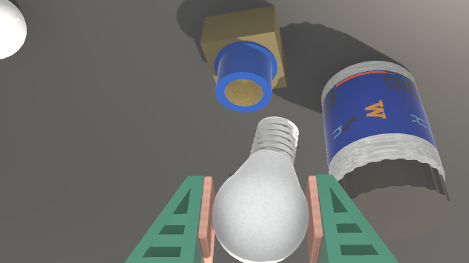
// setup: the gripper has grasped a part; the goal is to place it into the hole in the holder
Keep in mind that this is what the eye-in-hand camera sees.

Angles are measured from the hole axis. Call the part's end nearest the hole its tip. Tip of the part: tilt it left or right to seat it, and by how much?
Left by 9°
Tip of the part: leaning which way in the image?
Right
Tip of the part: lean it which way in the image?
Left
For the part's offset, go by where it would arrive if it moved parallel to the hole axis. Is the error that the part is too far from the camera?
No
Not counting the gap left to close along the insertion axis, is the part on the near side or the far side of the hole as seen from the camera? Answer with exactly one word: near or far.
near
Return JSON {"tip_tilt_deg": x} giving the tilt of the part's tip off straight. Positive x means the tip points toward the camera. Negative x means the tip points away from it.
{"tip_tilt_deg": 3}
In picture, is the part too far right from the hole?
Yes
